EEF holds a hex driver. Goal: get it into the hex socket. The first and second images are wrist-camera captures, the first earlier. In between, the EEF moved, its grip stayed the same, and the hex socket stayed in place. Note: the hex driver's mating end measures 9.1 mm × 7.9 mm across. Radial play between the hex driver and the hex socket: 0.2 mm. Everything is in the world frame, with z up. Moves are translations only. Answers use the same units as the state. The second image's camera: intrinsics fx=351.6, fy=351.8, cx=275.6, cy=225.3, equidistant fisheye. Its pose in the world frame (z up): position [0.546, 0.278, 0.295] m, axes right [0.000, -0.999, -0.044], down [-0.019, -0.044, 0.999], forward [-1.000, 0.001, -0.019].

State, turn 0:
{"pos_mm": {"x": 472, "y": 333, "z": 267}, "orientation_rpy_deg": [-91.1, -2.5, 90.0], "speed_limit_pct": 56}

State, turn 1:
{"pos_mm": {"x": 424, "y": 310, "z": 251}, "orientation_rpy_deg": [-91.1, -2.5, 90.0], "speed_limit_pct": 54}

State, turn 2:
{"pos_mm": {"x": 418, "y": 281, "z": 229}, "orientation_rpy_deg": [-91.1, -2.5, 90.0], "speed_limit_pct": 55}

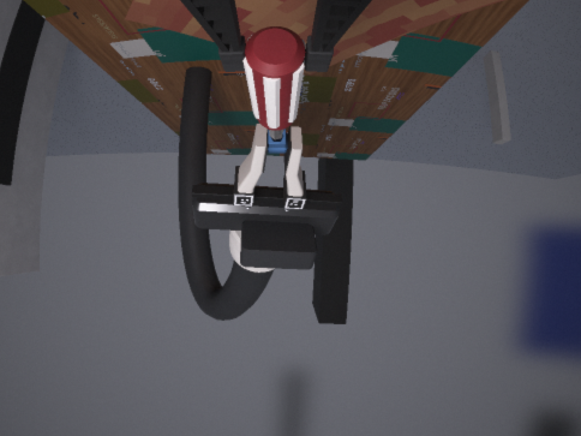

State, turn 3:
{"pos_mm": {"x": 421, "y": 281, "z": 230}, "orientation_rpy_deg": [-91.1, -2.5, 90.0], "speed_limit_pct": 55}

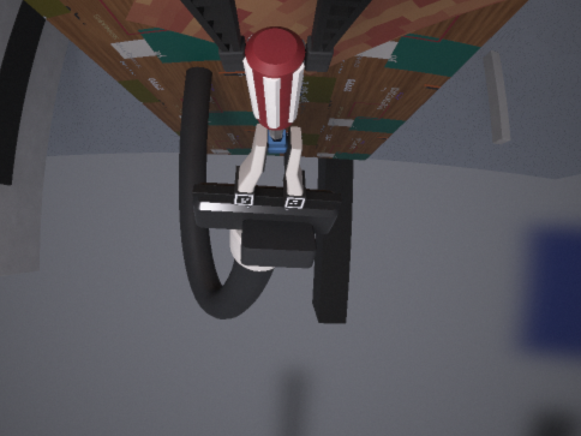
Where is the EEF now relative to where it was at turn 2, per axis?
{"x": 3, "y": 0, "z": 1}
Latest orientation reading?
[-91.1, -2.5, 90.0]
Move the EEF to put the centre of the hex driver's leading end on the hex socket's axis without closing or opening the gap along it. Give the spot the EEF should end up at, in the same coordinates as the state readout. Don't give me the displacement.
{"x": 421, "y": 281, "z": 225}
